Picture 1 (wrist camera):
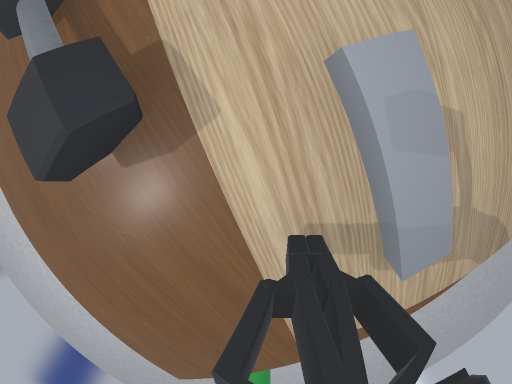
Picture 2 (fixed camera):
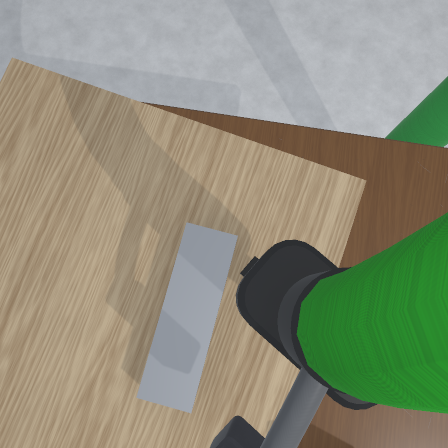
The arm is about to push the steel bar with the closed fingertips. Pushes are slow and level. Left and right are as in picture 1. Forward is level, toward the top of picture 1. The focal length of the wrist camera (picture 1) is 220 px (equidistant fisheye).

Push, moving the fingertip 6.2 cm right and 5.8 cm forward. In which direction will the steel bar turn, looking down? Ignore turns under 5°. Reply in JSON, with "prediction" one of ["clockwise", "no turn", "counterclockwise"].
{"prediction": "no turn"}

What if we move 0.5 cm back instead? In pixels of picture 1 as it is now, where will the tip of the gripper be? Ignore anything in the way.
(302, 255)

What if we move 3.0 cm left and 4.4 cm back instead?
(254, 297)

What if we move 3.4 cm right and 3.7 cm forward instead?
(367, 192)

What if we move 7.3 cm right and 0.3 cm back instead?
(402, 247)
